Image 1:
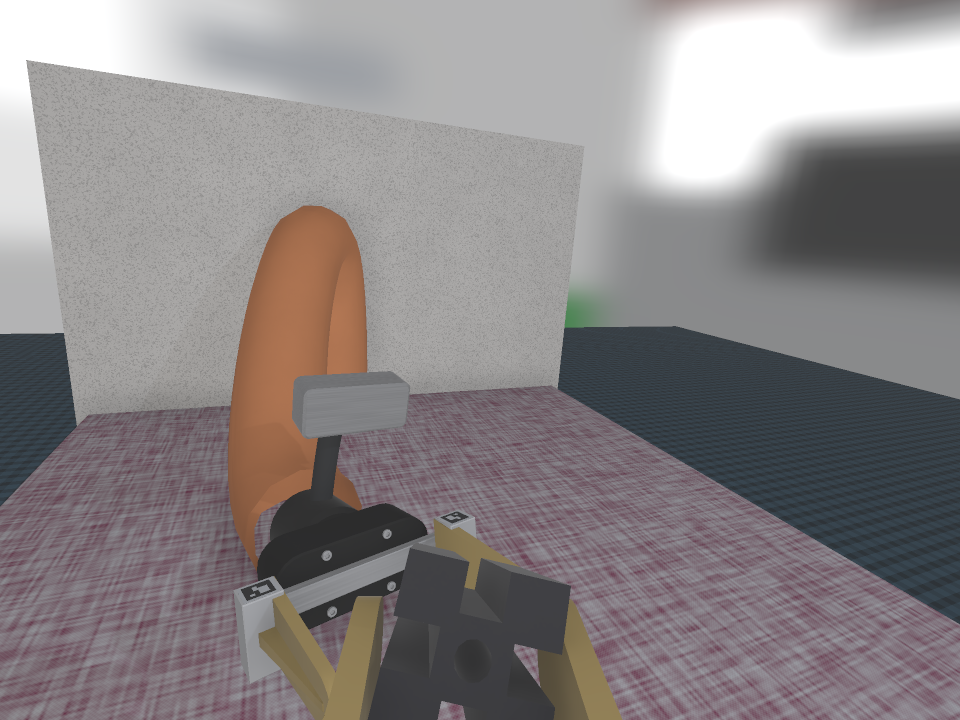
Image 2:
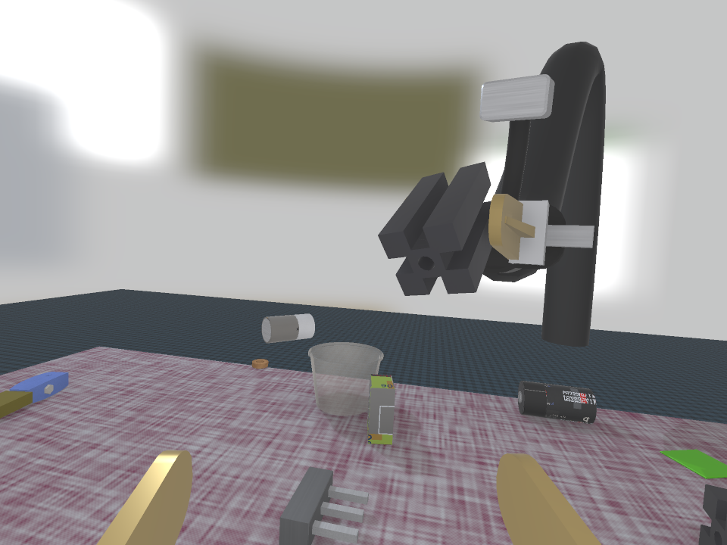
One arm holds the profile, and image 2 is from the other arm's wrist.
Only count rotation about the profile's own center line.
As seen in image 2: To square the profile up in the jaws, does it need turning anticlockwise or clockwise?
clockwise
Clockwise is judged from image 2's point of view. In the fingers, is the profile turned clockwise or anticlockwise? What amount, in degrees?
anticlockwise, 11.3°
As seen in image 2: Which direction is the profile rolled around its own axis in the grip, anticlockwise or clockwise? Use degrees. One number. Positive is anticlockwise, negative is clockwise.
11.3
